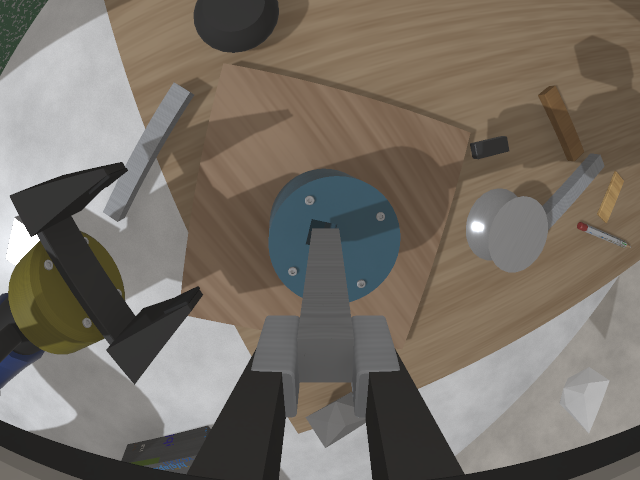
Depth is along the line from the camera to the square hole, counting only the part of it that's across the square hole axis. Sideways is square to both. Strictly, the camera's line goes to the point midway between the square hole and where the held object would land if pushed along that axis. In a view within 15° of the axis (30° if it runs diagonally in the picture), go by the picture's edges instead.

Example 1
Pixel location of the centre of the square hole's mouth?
[321, 234]

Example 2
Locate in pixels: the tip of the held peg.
[325, 241]

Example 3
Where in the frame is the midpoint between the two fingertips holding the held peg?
[325, 337]

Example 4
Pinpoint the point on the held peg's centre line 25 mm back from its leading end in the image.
[325, 259]

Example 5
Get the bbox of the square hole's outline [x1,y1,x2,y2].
[305, 219, 337, 249]

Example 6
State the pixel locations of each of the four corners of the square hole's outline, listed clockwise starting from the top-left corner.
[311, 219], [337, 224], [330, 249], [305, 244]

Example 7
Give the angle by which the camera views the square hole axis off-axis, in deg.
16.5

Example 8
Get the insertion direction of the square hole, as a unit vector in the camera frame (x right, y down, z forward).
[-0.14, -0.27, 0.95]

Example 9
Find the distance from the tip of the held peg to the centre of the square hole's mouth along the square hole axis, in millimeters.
10

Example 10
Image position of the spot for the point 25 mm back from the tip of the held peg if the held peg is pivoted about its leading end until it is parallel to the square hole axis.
[334, 258]

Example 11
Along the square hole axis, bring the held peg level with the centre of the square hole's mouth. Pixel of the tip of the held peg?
[322, 235]

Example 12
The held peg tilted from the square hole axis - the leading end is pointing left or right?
Right

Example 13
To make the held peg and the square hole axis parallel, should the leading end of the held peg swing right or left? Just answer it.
Left

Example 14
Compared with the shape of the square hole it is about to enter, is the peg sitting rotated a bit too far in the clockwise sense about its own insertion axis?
No

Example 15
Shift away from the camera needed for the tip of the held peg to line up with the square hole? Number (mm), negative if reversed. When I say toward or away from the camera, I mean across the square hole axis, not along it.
-1
